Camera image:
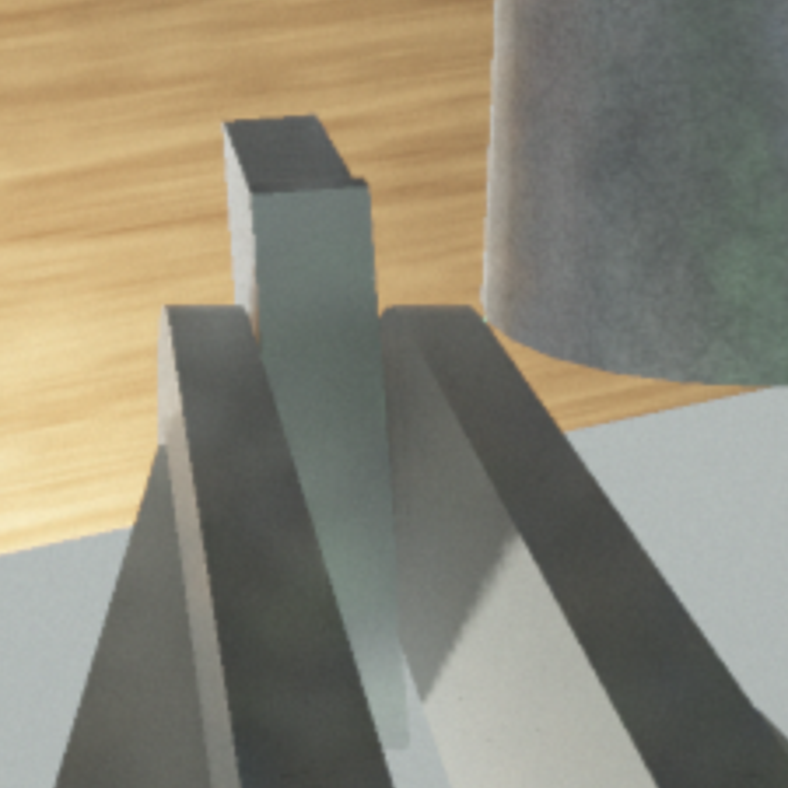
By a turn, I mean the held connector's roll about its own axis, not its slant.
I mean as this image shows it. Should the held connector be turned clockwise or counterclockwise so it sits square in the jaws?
clockwise
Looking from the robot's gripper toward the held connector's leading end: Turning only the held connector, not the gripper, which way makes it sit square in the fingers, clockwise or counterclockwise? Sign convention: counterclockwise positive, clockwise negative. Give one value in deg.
-4
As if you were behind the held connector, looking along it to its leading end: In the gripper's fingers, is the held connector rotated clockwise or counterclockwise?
counterclockwise
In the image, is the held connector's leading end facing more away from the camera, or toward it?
away
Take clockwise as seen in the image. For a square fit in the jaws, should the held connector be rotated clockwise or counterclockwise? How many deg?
clockwise, 4°
